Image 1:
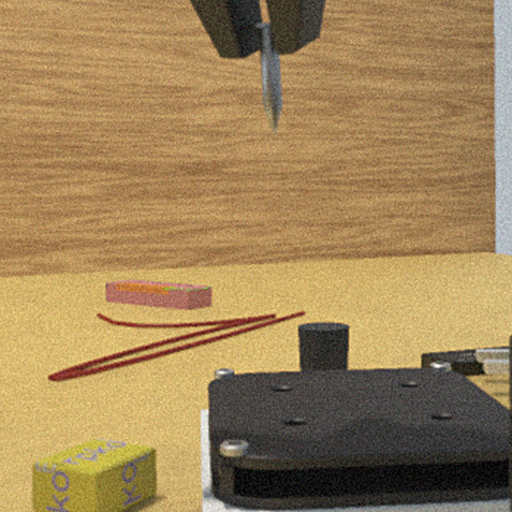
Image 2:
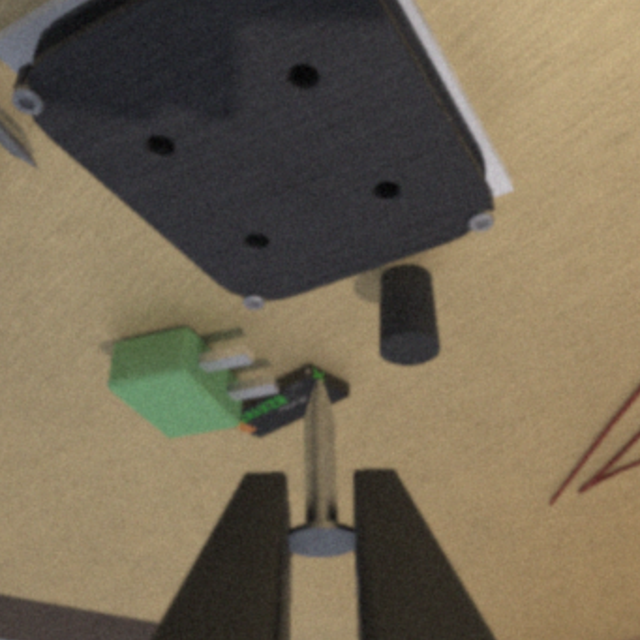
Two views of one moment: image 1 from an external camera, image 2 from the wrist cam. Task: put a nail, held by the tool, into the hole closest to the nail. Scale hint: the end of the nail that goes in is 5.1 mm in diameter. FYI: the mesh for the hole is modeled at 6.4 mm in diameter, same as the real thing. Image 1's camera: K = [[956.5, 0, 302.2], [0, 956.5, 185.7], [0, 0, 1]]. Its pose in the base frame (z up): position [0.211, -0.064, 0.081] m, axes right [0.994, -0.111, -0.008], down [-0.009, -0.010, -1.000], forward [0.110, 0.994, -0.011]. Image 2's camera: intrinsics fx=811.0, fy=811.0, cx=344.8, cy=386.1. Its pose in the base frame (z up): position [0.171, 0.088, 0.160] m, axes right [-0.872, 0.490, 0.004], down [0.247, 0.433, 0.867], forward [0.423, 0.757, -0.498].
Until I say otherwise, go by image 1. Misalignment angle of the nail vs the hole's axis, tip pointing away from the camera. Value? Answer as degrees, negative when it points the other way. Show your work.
If it were straight, the nail would be seen about 92° from end-on
It's seen about 90° from end-on
Its back end leans 92 - 90 = 2° toward the camera, so its tip points away from the camera
=> 2
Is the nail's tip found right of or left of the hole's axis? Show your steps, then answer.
Tip at [274, 134], hole at [295, 421]
Gap along the axis ≈ 75.6 mm
Pushed straight in, it lands at [276, 422]
Its miss has a component of 18.1 px left
Scale that way ≈ 3.8 px/mm
Offset = 18.1 / 3.8 = 4.8 mm
=> Left
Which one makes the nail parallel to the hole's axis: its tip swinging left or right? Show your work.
Tip at [274, 134]
20 mm back along its center line: [270, 58]
If it were straight, that would be at [273, 58]
The difference has a component of 3.7 px left
At about 3.82 px/mm, that's 3.7 / 3.82 = 1.0 mm
Its back end leans asin(1.0 / 20) = 3° that way, so its tip points right
=> Left
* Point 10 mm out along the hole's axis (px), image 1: [294, 384]
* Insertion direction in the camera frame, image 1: [0.01, 1.00, 0.01]
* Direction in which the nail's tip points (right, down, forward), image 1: [0.06, 1.00, 0.05]
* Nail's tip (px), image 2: [319, 379]
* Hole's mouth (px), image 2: [303, 78]
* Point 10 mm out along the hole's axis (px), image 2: [302, 111]
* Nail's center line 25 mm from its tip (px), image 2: [321, 520]
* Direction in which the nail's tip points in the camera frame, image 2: [-0.03, -0.84, 0.55]
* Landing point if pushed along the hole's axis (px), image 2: [323, 70]
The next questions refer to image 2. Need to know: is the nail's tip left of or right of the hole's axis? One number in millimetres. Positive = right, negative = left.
4.2
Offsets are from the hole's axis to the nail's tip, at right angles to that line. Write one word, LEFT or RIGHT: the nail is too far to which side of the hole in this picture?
RIGHT
